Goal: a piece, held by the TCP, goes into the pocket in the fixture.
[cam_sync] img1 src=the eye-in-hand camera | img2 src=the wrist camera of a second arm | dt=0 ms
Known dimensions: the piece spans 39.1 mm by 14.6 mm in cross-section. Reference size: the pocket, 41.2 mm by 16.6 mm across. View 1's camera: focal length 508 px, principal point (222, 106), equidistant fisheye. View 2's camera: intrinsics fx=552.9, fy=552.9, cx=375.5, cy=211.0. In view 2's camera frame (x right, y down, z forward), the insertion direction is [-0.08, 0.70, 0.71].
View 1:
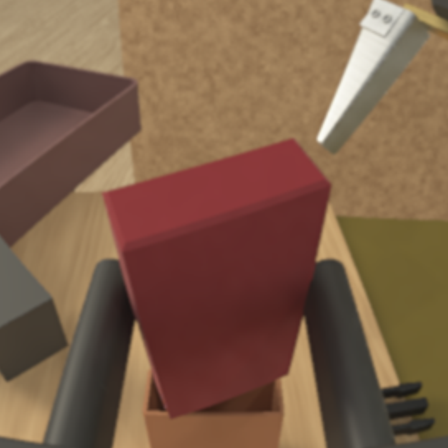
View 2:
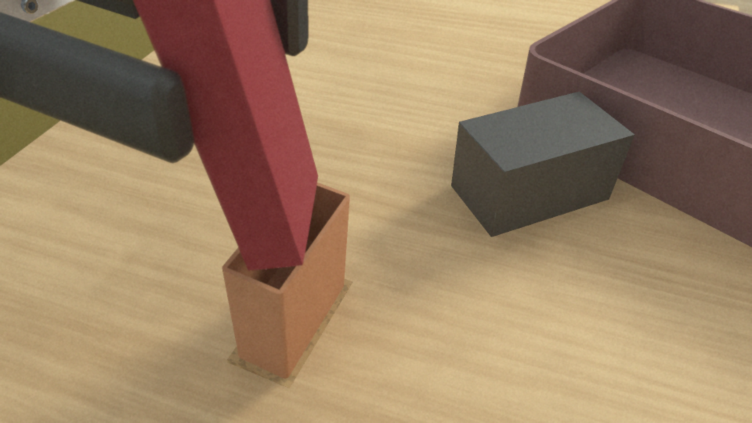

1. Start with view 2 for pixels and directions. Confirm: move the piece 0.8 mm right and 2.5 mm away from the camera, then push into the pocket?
Not yet. Tilt the piece's tail end 12° right and 8° toward the camera, pivoting on its leading end. Roll it 23° clockwise, as seen from its tail end. Then make that move, and guide it straight in.
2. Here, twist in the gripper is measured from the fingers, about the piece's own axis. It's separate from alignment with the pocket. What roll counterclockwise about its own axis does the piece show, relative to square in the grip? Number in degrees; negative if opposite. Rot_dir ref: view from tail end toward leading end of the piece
23
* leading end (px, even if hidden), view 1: (221, 379)
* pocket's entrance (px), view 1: (213, 392)
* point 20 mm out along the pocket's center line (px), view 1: (212, 354)
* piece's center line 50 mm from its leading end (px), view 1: (219, 300)
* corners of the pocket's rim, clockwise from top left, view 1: (151, 371), (276, 371), (280, 411), (146, 410)
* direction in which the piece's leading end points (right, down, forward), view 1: [0.01, 0.80, 0.60]
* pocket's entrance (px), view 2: (290, 229)
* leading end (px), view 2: (287, 221)
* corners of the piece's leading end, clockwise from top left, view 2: (276, 185), (315, 180), (300, 265), (253, 270)
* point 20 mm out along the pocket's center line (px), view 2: (288, 179)
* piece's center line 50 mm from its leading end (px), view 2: (232, 57)
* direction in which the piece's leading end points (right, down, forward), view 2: [0.15, 0.77, 0.62]
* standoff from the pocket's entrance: 6.1 mm
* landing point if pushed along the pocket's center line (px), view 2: (288, 235)
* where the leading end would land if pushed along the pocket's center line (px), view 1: (221, 390)
